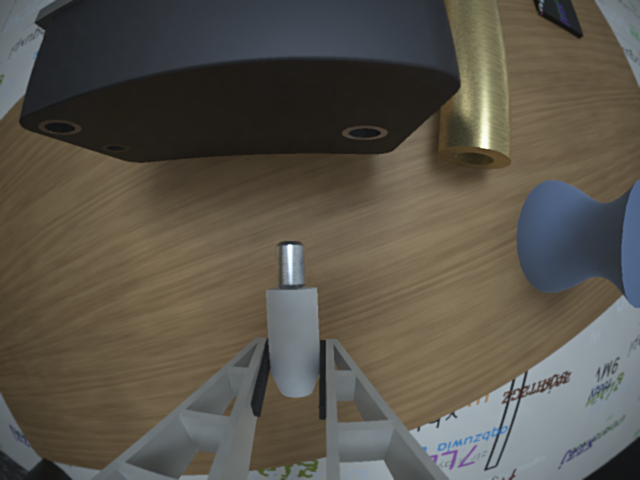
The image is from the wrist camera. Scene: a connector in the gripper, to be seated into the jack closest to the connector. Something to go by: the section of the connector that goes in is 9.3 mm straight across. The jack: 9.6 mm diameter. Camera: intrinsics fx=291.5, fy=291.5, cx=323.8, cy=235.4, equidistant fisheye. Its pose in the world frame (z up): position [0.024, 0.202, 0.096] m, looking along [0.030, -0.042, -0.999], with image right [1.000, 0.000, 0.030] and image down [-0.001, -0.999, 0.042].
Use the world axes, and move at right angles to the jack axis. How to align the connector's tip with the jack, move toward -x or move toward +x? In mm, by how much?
22.0 mm +x
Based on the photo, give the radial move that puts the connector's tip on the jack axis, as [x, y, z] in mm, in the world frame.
[22.0, 0.0, 5.8]
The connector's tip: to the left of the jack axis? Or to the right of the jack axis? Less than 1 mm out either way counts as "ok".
Left
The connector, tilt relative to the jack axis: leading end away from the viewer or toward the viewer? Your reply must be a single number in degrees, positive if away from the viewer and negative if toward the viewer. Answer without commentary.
10
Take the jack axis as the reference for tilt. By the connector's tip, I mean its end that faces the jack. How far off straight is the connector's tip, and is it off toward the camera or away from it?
10°, away from the camera
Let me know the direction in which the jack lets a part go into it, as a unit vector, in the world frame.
[0.00, 1.00, 0.00]
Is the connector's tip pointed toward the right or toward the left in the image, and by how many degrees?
Toward the left, 2°
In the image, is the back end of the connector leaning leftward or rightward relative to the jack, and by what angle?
Rightward, 2°
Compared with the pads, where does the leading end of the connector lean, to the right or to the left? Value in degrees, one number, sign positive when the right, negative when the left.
-2
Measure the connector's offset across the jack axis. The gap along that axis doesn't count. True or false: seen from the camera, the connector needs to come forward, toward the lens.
True
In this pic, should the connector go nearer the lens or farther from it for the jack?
Nearer
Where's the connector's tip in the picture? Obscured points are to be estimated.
[289, 242]
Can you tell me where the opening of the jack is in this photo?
[364, 133]
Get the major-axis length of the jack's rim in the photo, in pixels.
32
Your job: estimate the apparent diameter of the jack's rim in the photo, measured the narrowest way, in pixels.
10
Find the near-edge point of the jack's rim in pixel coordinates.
[366, 128]
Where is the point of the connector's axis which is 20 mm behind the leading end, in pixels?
[292, 308]
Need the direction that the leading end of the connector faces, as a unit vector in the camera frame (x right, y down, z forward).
[-0.04, -0.99, 0.12]
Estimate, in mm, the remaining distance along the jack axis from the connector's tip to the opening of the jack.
32.2 mm
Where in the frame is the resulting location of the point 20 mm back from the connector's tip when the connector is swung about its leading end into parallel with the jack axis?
[290, 306]
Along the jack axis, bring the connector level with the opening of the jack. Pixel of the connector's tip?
[290, 137]
